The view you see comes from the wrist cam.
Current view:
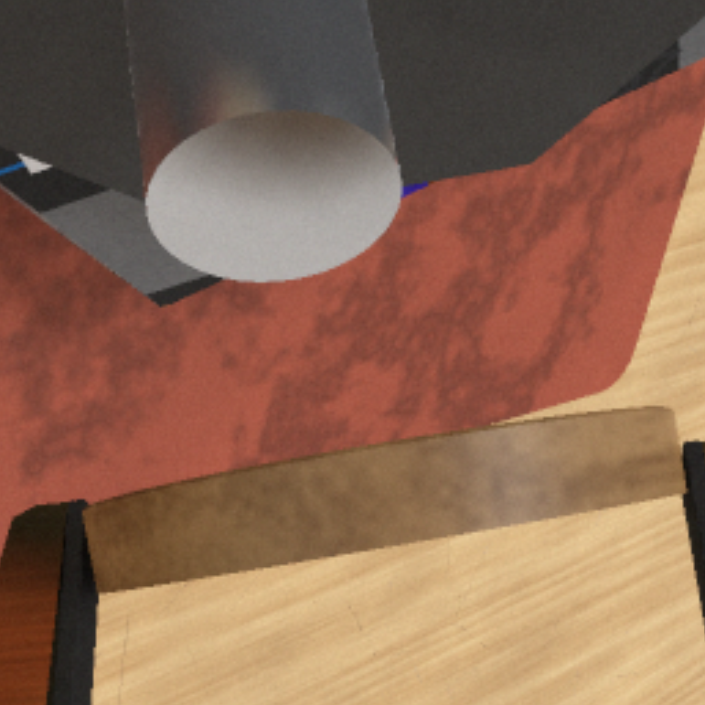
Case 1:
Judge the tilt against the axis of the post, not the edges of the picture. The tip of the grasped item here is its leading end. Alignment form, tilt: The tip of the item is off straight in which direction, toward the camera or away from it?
The tip is off straight by 26° toward the camera.
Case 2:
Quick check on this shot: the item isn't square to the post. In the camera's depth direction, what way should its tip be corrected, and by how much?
Away from the camera, 26°
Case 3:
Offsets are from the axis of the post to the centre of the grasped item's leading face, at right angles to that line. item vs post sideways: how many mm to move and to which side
5.1 mm, left
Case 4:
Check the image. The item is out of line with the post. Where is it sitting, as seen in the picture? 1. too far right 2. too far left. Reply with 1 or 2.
1
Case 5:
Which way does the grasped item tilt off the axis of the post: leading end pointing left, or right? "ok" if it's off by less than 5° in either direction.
ok
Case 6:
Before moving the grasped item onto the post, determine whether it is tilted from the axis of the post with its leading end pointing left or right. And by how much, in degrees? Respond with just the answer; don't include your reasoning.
1° left
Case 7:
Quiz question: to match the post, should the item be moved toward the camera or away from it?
Away from it
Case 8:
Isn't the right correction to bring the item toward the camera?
No
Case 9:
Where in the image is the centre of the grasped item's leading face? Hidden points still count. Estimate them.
(379, 461)
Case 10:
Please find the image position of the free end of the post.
(275, 203)
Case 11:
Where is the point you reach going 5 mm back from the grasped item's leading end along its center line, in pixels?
(389, 523)
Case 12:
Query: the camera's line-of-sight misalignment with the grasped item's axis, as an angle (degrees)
87
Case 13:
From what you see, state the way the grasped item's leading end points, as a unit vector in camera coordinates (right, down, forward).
[-0.17, -0.98, -0.07]
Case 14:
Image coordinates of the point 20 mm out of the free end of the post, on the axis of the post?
(305, 397)
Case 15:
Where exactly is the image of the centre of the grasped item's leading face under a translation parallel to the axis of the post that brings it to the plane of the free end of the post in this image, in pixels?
(330, 180)
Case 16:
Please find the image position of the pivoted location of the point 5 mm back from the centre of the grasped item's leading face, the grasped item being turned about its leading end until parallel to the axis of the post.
(388, 517)
